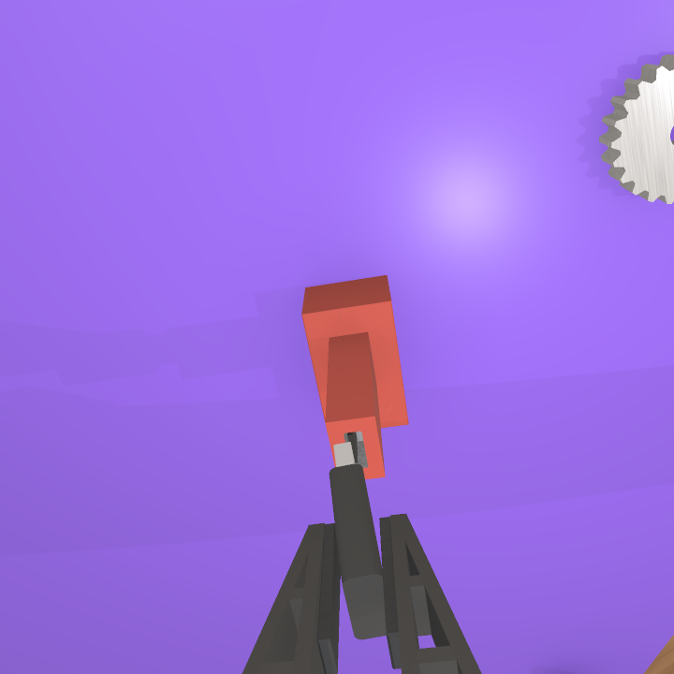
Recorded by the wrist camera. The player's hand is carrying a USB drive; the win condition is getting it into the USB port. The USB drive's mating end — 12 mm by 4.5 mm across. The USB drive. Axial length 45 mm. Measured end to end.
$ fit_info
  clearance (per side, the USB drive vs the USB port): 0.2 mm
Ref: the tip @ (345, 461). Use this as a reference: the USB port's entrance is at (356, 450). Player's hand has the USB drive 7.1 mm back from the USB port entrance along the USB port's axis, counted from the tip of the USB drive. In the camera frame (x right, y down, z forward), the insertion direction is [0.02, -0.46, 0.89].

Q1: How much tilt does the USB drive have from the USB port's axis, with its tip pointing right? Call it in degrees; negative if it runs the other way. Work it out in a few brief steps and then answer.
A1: Tip at (345, 461)
30 mm back along its center line: (359, 549)
If it were straight, that would be at (346, 552)
The difference has a component of 13.2 px right
At about 4.69 px/mm, that's 13.2 / 4.69 = 2.8 mm
Its tail end leans asin(2.8 / 30) = 5° that way, so its tip points left
=> -5

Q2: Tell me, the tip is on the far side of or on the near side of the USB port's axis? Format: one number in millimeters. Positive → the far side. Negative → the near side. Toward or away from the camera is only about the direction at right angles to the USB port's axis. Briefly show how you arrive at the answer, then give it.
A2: Tip at (345, 461), USB port at (356, 450)
Gap along the axis ≈ 7.1 mm
Pushed straight in, it lands at (345, 444)
Its miss has a component of 6.7 px to the near side
Scale that way ≈ 2.98 px/mm
Offset = 6.7 / 2.98 = 2.2 mm
=> -2.2

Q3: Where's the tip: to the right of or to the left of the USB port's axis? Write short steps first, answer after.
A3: Tip at (345, 461), USB port at (356, 450)
Gap along the axis ≈ 7.1 mm
Pushed straight in, it lands at (345, 444)
Its miss has a component of 10.4 px left
Scale that way ≈ 3.72 px/mm
Offset = 10.4 / 3.72 = 2.8 mm
=> Left
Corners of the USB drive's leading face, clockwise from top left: (333, 444), (350, 441), (357, 477), (340, 480)
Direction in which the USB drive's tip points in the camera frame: [-0.08, -0.44, 0.89]
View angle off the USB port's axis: 38°
